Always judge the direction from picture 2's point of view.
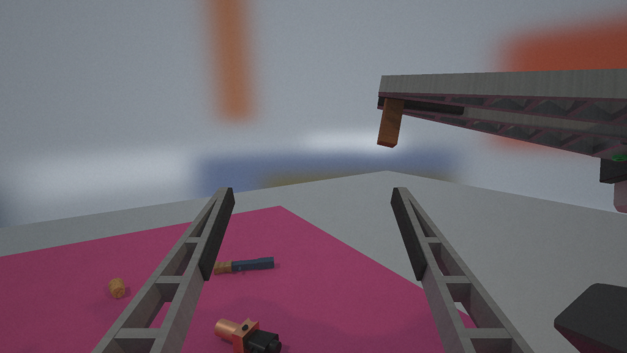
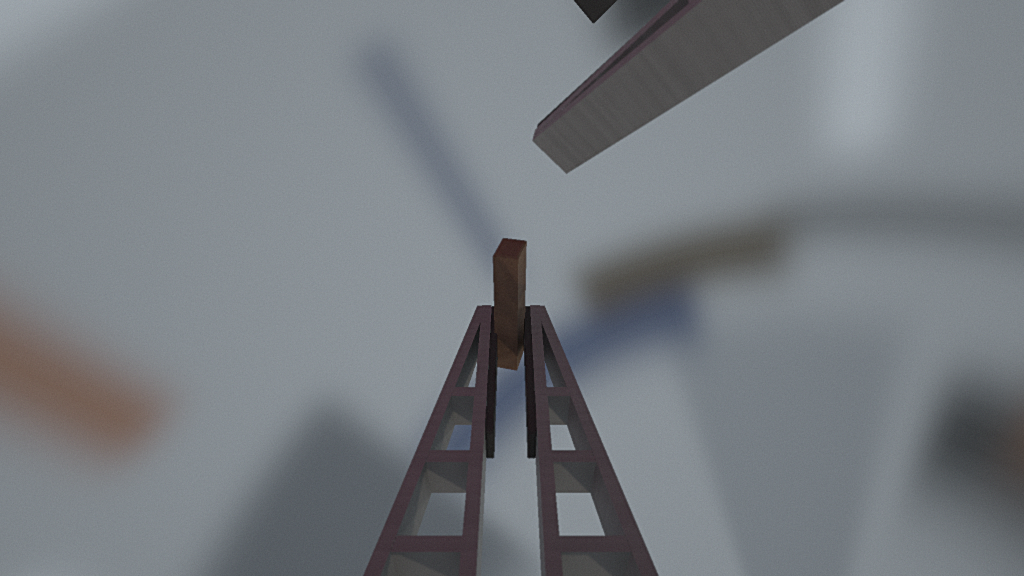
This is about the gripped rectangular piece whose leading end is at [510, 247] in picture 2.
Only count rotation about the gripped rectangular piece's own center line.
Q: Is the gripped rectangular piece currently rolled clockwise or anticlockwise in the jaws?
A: clockwise

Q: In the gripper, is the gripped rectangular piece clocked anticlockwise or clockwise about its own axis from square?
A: clockwise
